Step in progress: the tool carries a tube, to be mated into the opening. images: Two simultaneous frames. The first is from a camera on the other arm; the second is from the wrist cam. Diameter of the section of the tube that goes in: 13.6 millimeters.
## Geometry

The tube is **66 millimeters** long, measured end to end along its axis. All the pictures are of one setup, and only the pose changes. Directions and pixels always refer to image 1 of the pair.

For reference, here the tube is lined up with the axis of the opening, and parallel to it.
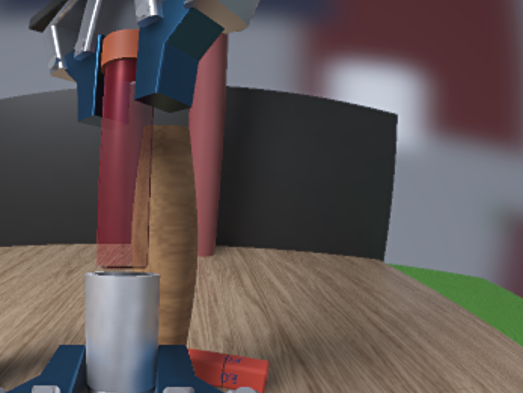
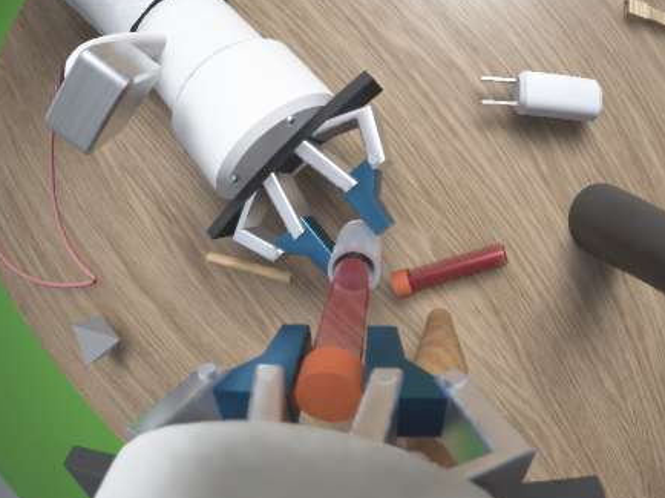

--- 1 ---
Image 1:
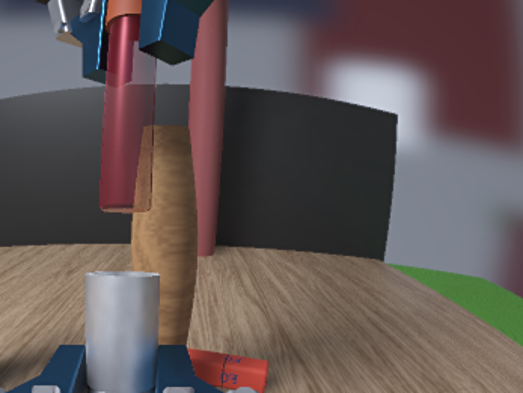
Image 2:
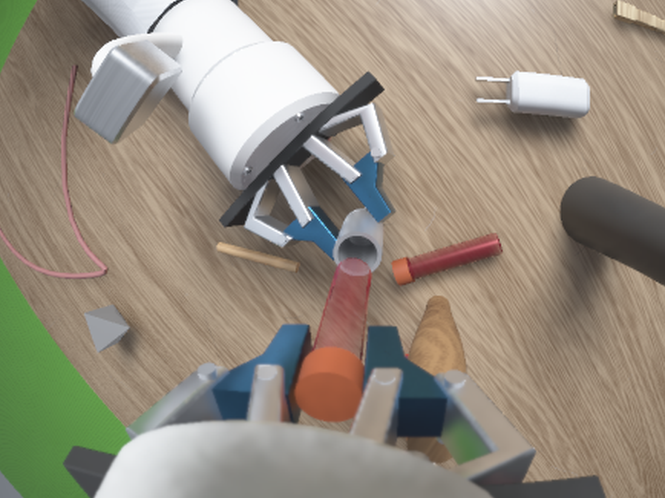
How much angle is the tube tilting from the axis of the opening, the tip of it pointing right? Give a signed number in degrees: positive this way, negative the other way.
0

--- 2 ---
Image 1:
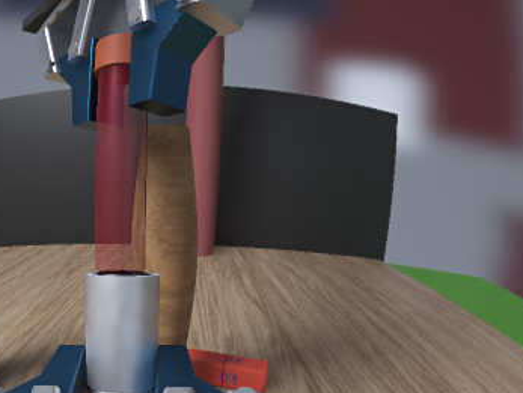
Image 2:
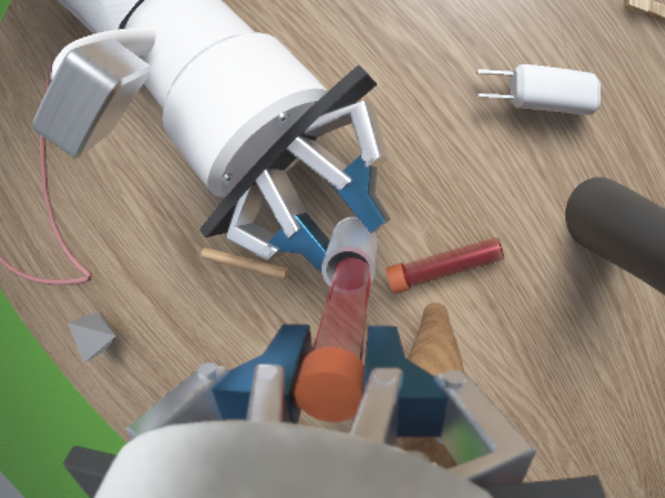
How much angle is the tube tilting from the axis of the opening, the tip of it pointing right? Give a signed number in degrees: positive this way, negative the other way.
1

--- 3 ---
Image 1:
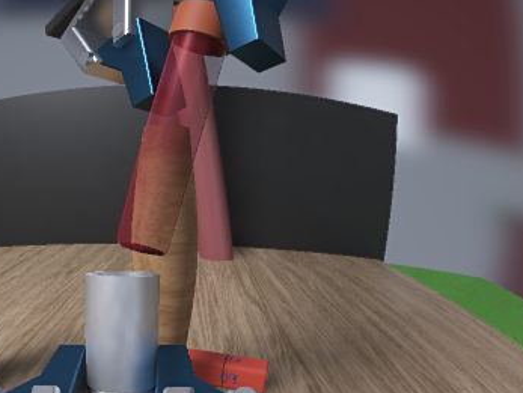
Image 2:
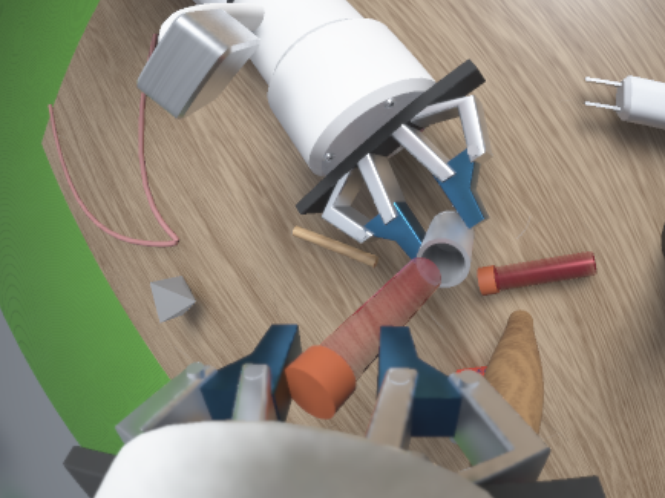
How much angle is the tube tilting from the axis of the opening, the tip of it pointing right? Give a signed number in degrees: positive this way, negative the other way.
-12

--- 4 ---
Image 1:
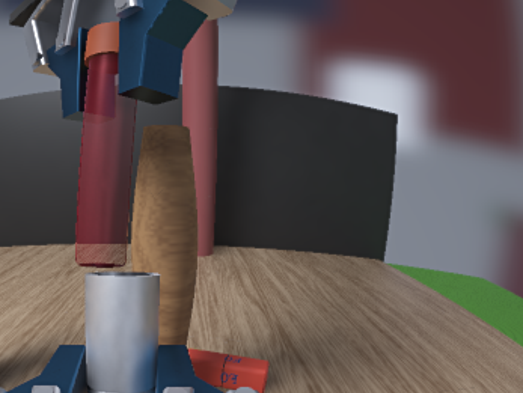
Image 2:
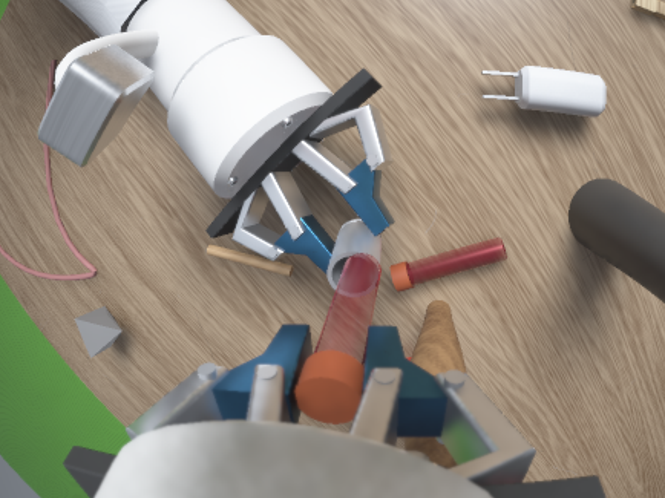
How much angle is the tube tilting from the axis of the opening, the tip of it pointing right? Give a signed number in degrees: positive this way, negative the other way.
-2
